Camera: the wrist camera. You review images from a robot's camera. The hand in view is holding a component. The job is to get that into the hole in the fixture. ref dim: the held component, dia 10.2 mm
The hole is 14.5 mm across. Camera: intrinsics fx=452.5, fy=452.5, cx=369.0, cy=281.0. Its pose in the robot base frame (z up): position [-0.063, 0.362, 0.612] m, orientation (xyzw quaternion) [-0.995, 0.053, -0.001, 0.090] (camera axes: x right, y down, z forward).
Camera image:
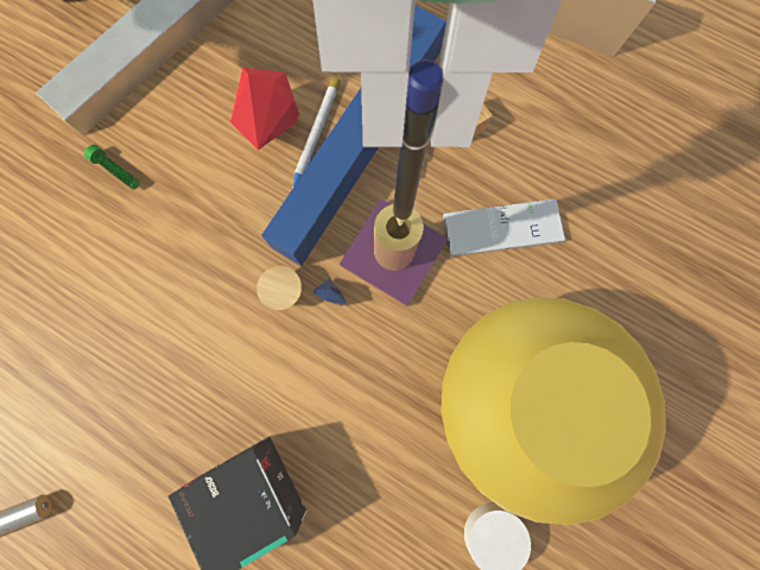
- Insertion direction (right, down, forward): [0.01, 0.18, 0.98]
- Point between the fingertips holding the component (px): [415, 135]

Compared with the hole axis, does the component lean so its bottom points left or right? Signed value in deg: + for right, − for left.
0
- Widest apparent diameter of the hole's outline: 26 px
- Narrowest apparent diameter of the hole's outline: 24 px

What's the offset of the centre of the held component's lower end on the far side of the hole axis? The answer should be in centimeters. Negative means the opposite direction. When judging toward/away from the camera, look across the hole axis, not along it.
0.1

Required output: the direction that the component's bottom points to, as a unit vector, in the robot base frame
[0.00, -0.04, -1.00]
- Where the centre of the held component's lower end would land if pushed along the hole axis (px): [399, 226]
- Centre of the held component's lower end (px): [400, 224]
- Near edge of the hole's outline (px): [396, 239]
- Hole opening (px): [398, 227]
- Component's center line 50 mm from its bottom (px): [406, 187]

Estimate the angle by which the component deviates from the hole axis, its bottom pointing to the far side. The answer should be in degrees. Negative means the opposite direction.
-2

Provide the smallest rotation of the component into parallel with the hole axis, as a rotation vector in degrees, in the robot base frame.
[2, 0, 0]
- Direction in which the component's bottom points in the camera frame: [0.01, 0.22, 0.98]
